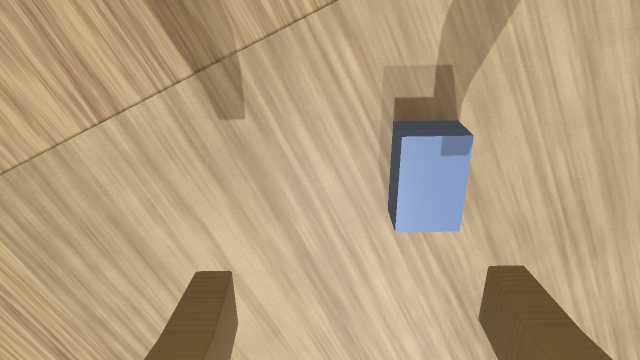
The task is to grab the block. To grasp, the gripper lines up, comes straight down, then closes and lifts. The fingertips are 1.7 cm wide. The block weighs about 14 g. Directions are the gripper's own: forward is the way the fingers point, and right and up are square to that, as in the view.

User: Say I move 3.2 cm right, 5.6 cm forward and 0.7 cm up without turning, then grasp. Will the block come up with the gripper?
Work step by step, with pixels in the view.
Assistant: Open fingertips: (347, 177) and (517, 174)
Their height above the table: 1.2 cm
Way in: clear.
The fingers overlap it by 0.6 cm from their tips.
Width at the pads: 2.3 cm
Once gripped, the pads press on it head-on.
Weight: about 14 g
Center of mass: (426, 176), 0.2 cm horizontally from the middle of where it's gripped
The pads can hold that.
Answer: Yes

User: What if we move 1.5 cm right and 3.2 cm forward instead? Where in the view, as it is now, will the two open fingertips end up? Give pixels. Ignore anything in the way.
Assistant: (299, 229) and (492, 225)

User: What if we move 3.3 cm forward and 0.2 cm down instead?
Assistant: (253, 235) and (445, 231)
